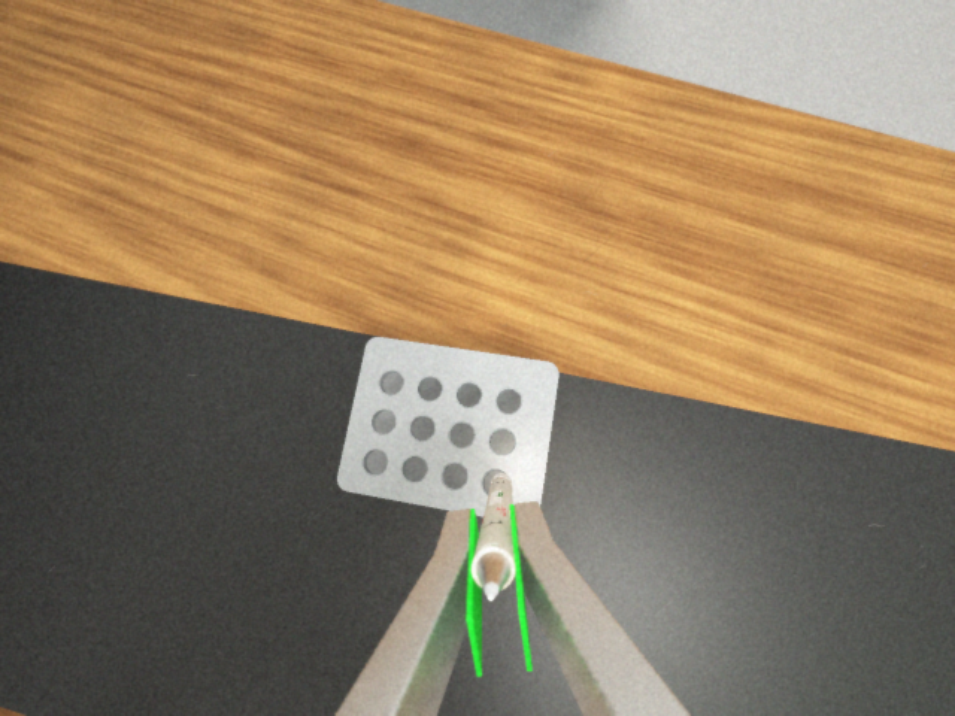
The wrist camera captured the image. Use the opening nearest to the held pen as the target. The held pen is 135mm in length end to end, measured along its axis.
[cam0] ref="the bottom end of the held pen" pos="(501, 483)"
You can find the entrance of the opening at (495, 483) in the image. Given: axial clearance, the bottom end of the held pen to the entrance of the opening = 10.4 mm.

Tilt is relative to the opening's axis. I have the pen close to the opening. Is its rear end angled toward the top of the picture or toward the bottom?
Bottom
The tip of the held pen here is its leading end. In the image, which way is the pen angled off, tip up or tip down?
Tip up
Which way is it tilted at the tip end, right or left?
left
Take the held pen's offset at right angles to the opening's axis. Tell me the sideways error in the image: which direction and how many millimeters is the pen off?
Right, 3.4 mm
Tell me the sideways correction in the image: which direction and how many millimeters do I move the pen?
Left, 3.4 mm
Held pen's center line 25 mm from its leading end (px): (500, 493)
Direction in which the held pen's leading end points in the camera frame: [0.06, 0.08, 1.00]
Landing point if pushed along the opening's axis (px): (502, 482)
